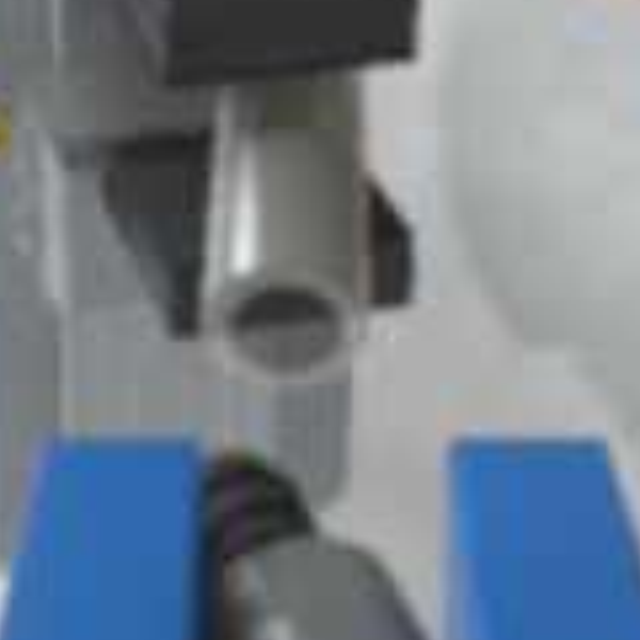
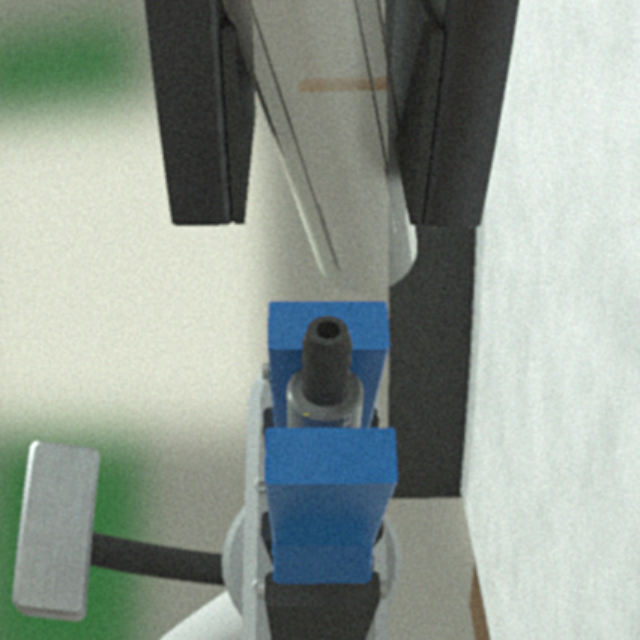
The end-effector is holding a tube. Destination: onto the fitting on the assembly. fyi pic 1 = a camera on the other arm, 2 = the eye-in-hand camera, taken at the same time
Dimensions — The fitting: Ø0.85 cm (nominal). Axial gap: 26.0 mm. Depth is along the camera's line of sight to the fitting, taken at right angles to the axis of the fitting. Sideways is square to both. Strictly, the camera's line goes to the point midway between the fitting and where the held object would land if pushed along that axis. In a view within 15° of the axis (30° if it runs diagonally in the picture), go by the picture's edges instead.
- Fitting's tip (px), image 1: x=228, y=494
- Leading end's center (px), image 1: x=285, y=329
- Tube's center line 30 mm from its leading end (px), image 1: x=292, y=100
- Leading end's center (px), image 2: x=366, y=250
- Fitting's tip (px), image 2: x=327, y=329
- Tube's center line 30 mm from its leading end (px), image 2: x=324, y=79
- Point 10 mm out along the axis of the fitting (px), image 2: x=329, y=283
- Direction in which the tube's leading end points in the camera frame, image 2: [0.21, 0.44, 0.87]
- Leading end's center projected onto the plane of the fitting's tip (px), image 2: x=355, y=383
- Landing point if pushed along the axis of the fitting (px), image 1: x=394, y=517
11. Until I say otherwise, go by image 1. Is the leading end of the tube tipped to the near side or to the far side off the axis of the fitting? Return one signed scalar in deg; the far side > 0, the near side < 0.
4
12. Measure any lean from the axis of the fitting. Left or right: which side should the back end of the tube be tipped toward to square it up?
Left
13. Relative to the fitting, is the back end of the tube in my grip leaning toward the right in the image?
Yes
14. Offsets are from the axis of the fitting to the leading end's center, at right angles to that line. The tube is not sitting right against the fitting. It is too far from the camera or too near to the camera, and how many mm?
Too far from the camera, by 8.3 mm.
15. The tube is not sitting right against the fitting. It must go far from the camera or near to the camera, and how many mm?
Near to the camera, by 8.3 mm.
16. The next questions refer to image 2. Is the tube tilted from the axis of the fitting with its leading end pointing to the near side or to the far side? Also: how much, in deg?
Far side, 19°
